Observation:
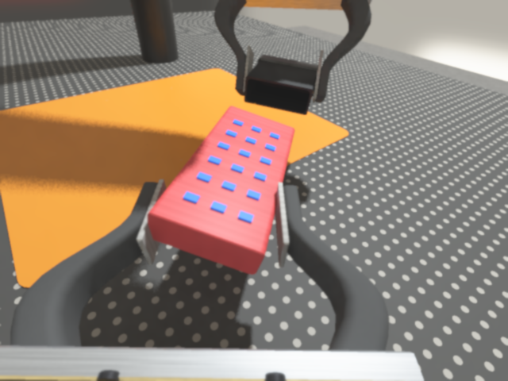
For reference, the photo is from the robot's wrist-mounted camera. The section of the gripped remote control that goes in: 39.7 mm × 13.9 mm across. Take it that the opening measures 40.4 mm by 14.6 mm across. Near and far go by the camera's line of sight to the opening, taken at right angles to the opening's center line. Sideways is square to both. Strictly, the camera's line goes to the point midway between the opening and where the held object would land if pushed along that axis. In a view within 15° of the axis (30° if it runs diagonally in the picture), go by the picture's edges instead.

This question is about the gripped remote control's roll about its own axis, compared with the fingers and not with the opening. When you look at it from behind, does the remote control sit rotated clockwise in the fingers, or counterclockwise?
clockwise

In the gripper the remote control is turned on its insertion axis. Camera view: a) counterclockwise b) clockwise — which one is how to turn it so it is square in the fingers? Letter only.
a

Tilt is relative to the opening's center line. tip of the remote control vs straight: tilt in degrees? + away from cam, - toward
+3°

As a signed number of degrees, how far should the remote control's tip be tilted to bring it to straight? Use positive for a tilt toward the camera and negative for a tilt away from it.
+3°

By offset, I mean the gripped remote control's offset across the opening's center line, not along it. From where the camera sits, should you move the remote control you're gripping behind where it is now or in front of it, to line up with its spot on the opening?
In front

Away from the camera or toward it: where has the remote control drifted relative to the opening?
Away from it

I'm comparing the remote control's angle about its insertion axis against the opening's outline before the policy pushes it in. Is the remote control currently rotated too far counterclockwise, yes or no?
No.
